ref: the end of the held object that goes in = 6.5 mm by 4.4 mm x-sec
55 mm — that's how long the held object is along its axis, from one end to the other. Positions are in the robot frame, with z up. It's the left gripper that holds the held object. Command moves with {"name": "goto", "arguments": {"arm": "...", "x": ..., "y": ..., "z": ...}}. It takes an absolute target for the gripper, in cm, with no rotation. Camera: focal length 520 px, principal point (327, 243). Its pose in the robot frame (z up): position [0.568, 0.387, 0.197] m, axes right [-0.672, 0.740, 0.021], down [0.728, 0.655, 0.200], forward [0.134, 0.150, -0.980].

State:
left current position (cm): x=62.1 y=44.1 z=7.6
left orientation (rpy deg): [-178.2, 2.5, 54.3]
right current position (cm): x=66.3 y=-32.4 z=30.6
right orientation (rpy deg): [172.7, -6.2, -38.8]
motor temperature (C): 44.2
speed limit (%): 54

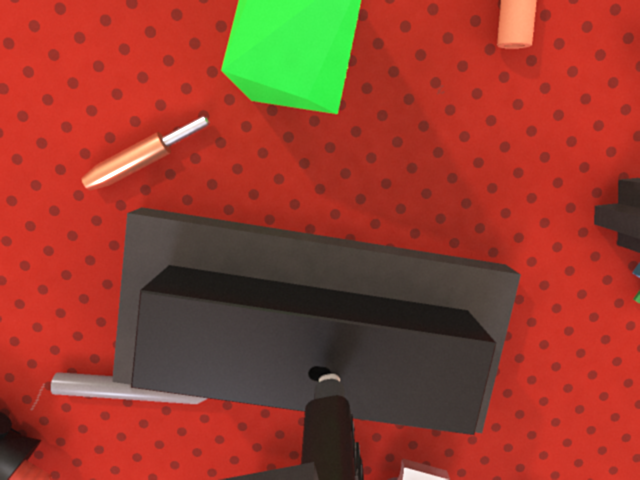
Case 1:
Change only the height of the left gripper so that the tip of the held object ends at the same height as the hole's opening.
{"name": "goto", "arguments": {"arm": "left", "x": 62.1, "y": 44.1, "z": 7.5}}
